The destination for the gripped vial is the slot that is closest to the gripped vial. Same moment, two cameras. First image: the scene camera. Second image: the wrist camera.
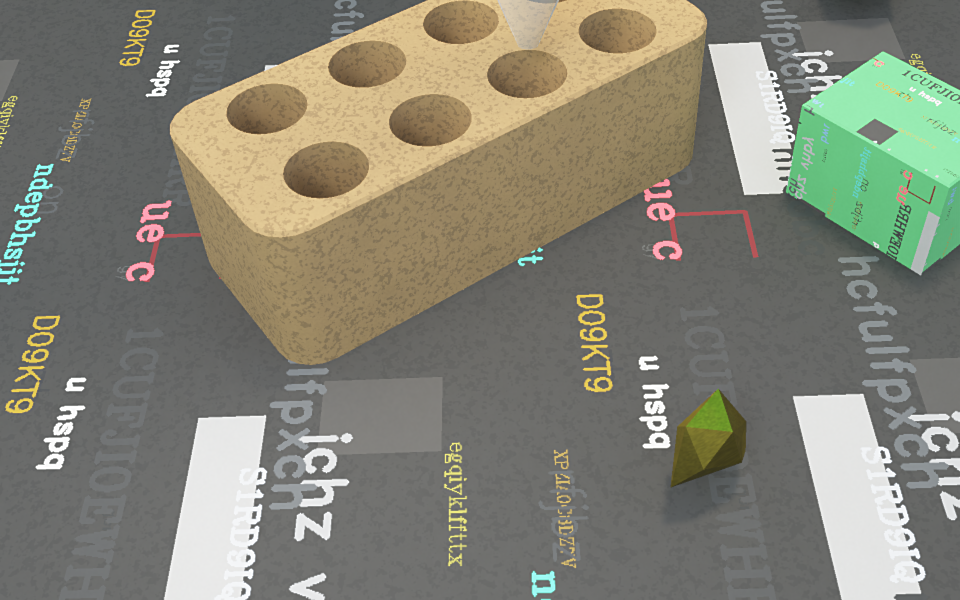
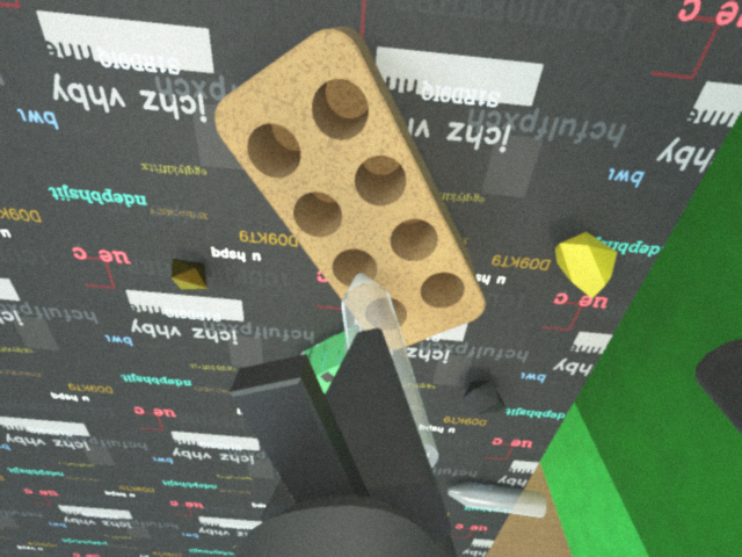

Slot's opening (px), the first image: (527, 73)
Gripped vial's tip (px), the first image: (528, 45)
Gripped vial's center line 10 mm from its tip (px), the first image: (528, 12)
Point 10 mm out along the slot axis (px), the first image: (526, 44)
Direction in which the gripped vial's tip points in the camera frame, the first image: [0.03, 0.81, 0.59]
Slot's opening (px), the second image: (354, 268)
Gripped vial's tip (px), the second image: (360, 278)
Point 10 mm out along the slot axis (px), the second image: (353, 279)
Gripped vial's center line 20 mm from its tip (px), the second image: (366, 303)
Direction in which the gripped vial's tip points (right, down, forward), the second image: [-0.15, -0.59, 0.79]
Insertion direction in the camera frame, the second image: [0.04, -0.56, 0.83]
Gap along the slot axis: 7.3 mm
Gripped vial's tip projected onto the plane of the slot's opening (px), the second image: (361, 270)
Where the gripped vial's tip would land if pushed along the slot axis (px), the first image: (528, 66)
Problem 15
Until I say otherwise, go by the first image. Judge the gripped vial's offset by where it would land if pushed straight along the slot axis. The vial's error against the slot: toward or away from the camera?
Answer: Away
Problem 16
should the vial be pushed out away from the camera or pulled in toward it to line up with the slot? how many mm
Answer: pulled in toward the camera, 3.6 mm
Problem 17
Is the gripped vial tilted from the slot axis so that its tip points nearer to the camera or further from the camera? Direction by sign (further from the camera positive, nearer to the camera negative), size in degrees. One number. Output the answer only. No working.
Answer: -11
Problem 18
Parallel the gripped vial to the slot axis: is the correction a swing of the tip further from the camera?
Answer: Yes
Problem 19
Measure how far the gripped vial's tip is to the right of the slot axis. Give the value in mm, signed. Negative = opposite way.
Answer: 0.5
